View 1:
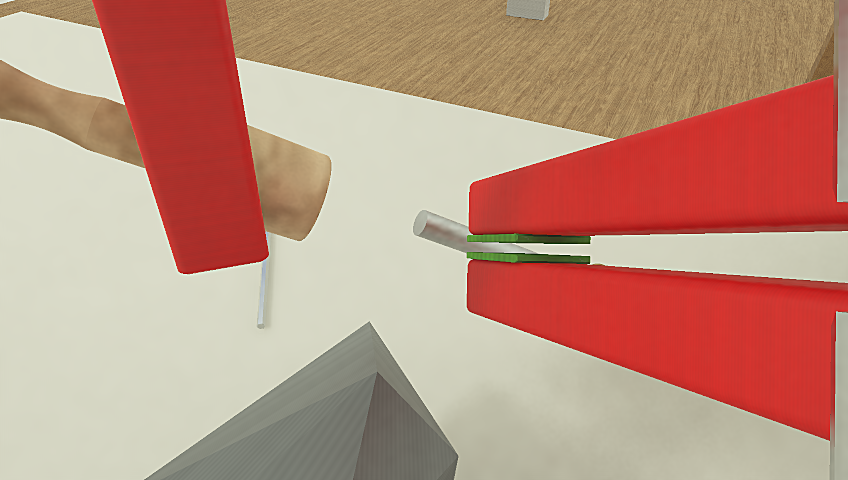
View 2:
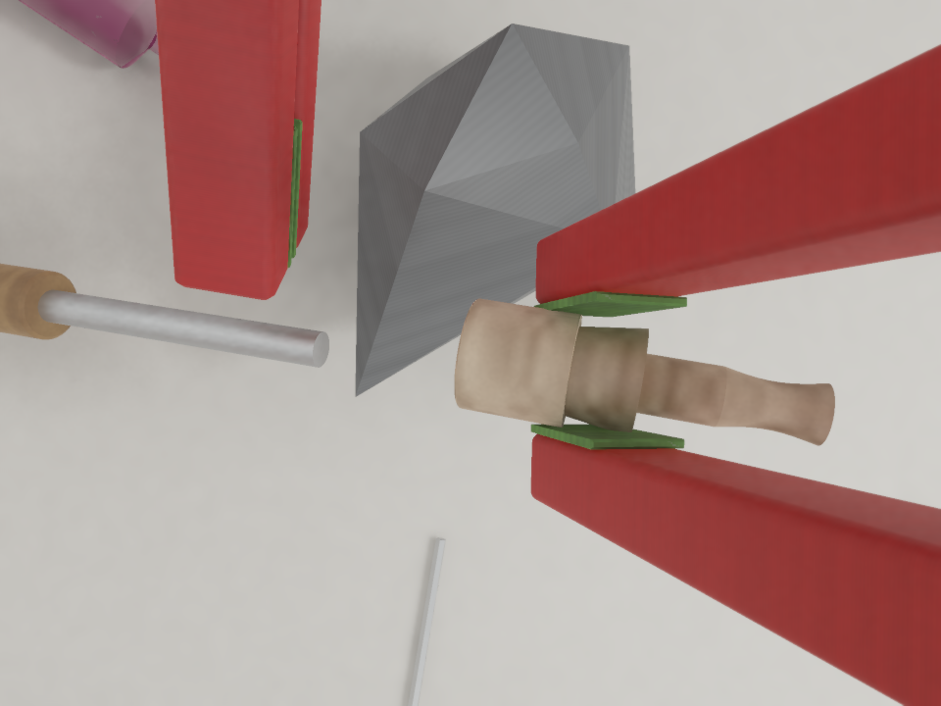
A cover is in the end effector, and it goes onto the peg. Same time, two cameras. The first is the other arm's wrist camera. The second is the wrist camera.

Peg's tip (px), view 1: (420, 222)
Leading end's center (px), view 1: (313, 198)
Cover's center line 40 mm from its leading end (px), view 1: (74, 116)
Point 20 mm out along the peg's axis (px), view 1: (333, 191)
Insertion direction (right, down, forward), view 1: [0.85, 0.30, 0.44]
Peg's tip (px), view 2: (321, 349)
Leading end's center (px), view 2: (469, 353)
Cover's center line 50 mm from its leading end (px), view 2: (815, 413)
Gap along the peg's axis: 23.7 mm
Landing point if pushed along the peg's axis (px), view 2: (328, 331)
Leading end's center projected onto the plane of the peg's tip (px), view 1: (419, 236)
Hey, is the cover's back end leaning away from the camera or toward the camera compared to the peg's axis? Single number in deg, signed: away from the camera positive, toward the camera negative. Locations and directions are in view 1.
1
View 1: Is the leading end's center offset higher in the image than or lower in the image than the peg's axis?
Lower
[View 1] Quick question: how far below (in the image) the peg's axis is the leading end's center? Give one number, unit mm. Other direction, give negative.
2.7
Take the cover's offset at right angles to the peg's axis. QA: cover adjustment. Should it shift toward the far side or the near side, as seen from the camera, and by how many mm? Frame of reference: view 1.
Far side, 2.0 mm
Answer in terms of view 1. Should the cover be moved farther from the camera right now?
Yes
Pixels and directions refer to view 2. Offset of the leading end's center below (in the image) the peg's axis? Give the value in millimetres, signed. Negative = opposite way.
-3.1
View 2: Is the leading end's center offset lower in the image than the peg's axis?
No
